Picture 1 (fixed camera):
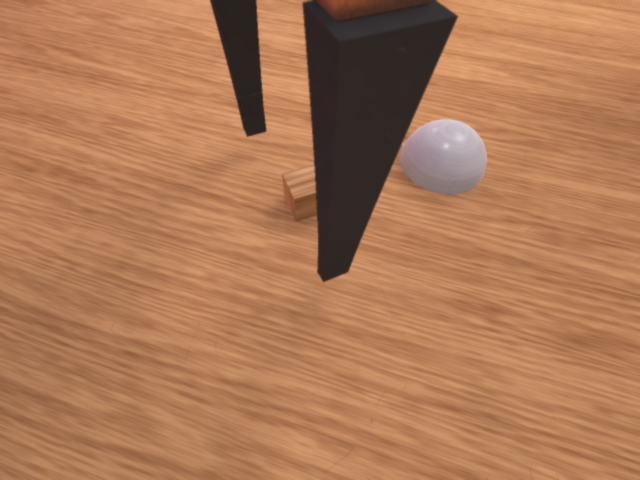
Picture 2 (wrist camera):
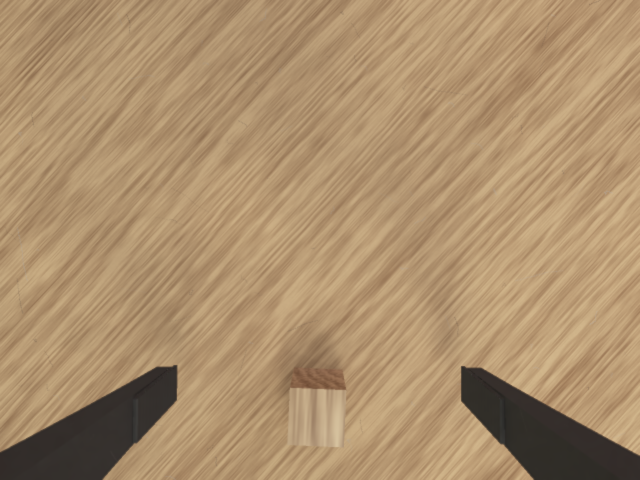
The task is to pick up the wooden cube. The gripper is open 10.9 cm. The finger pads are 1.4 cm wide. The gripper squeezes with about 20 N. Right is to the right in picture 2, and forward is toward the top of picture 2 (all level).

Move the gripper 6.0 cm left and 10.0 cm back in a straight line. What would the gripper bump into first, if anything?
The dome
